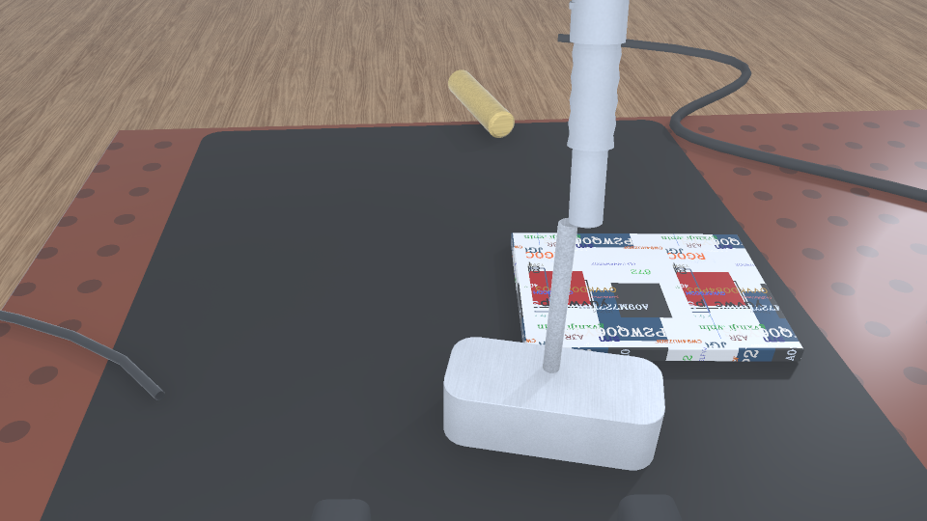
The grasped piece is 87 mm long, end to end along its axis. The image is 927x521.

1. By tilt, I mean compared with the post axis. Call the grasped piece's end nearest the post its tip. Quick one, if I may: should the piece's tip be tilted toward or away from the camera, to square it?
Away
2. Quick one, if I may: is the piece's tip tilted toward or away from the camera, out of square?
Toward
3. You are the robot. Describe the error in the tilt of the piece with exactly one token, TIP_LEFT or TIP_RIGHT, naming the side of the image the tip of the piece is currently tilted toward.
TIP_RIGHT
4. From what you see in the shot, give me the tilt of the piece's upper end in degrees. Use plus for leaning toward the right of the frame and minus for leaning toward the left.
-3°
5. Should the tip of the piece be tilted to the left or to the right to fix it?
The tip should be tilted to the left.
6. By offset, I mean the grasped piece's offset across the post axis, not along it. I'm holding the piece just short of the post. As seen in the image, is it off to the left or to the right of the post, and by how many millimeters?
To the right, 5 mm
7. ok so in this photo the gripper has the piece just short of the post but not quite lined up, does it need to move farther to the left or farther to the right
farther to the left
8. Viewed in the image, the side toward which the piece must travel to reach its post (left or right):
Left
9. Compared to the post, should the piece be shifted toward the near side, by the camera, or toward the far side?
Toward the far side, 2 mm.
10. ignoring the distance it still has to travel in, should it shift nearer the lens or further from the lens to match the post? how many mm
further from the lens, 2 mm
